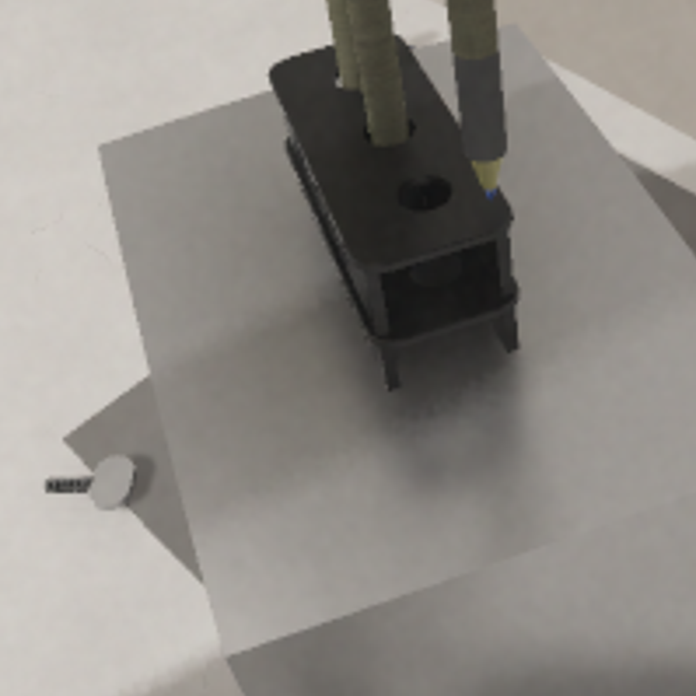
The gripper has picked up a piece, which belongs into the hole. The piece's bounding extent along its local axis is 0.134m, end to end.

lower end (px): [490, 199]
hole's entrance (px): [424, 193]
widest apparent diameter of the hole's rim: 56 px
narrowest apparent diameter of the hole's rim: 35 px
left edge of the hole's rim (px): [396, 196]
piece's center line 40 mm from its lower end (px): [474, 42]
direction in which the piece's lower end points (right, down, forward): [0.09, 0.59, 0.80]
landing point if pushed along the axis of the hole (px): [491, 204]
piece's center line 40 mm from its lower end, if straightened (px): [474, 42]

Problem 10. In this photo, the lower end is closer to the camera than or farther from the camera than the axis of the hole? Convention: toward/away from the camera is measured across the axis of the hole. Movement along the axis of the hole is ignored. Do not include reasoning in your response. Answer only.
closer

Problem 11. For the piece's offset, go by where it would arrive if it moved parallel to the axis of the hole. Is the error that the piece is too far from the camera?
No
